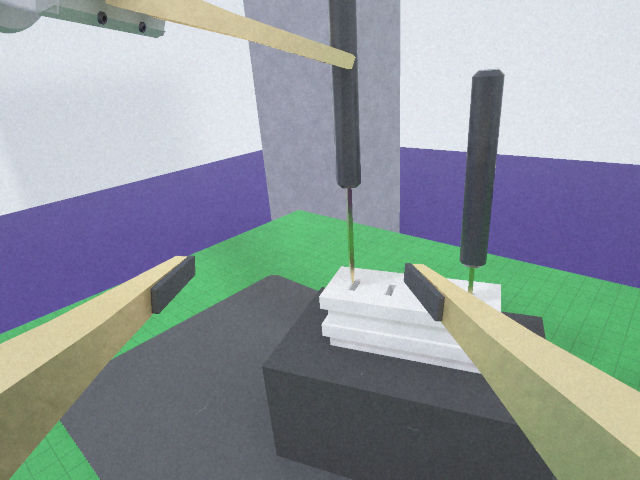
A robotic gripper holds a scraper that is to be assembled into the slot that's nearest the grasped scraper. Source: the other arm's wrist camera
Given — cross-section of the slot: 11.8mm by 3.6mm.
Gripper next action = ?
Twist the scraper 23.4° clockwise, as seen from its top. Move the scraper 1.3 mm to the right. Then push it straight in.
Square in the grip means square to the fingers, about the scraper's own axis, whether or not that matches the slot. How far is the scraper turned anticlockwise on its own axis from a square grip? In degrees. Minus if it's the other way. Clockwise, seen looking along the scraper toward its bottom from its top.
+6.5
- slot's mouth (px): (354, 284)
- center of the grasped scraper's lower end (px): (352, 280)
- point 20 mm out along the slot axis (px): (353, 251)
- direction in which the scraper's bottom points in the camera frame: [0.06, 0.93, 0.37]
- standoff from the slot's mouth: 2.7 mm
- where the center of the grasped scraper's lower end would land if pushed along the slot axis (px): (352, 284)
